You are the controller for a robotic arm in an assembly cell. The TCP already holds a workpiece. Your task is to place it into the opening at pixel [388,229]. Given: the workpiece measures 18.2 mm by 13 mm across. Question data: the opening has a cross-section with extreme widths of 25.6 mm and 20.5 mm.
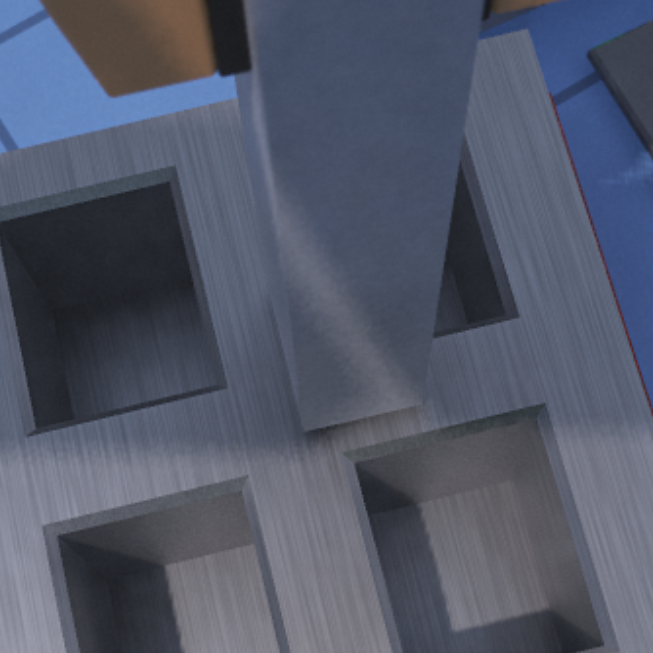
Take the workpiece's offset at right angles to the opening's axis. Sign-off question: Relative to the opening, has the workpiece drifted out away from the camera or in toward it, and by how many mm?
In toward the camera, 14.0 mm
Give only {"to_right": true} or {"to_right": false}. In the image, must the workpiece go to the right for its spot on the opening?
{"to_right": true}
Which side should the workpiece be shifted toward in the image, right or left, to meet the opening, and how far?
Right, 5.3 mm
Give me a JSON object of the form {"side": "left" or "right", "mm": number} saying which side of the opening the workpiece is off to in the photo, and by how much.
{"side": "left", "mm": 5.3}
